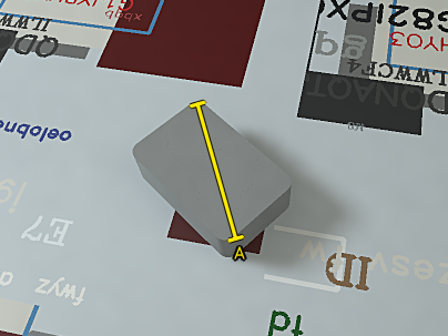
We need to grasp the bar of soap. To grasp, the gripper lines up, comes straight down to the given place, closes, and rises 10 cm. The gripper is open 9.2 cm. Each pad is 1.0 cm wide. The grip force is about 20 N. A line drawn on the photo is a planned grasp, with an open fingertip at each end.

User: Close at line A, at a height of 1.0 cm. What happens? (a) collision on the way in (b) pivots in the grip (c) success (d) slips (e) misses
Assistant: a
